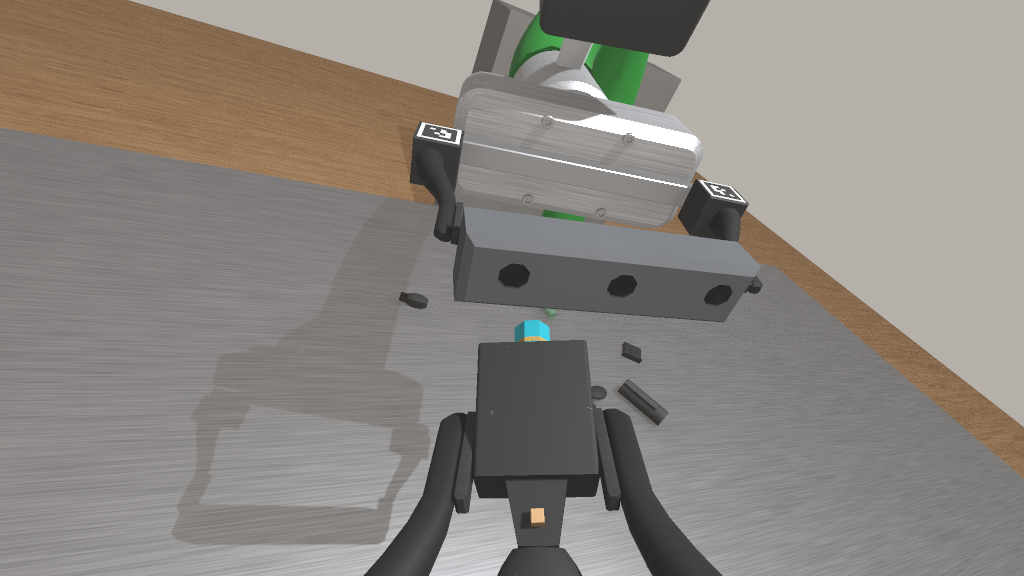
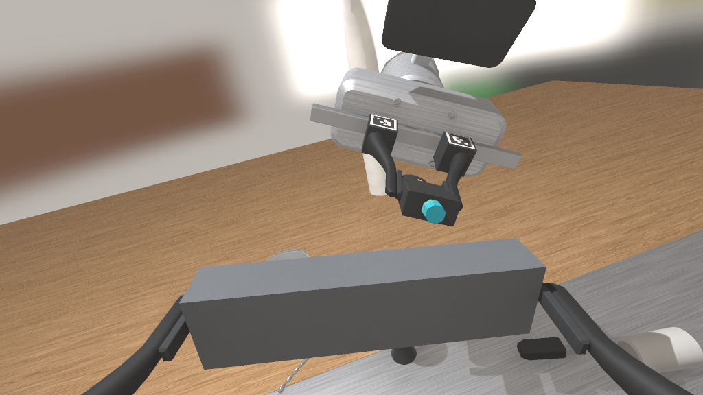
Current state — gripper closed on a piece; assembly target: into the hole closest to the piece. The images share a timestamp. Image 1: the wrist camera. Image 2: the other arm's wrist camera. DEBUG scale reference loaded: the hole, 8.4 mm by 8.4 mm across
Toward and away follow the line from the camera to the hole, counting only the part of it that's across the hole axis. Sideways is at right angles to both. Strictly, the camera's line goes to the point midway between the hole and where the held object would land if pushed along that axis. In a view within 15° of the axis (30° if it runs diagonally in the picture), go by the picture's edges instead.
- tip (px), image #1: [532, 330]
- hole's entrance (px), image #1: [513, 276]
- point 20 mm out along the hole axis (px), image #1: [525, 327]
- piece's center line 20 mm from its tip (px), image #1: [534, 413]
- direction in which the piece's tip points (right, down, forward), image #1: [0.00, -0.72, 0.70]
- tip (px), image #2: [435, 214]
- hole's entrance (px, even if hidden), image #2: [460, 267]
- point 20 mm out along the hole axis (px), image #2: [438, 233]
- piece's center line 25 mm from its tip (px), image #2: [423, 196]
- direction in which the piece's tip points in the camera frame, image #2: [-0.03, 0.28, -0.96]
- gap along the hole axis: 26 mm
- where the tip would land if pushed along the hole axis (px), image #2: [463, 254]
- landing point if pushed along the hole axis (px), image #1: [516, 262]
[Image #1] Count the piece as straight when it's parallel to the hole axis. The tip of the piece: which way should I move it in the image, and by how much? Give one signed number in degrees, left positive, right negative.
9°
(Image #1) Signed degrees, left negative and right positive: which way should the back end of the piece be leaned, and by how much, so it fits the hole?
+9°
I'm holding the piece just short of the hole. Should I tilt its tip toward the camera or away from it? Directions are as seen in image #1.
Away from the camera.
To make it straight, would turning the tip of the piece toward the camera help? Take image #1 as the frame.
No
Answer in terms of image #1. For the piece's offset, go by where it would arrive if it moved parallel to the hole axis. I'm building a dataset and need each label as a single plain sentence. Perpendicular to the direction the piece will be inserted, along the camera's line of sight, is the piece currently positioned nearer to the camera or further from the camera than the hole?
It is positioned nearer to the camera.
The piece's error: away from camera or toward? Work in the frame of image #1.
Toward the camera.
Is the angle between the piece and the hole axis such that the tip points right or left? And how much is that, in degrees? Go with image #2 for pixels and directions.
1° left
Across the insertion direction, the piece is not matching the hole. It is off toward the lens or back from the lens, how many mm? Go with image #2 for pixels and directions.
Toward the lens, 4 mm.
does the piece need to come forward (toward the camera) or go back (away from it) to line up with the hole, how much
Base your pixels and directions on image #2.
back, 4 mm
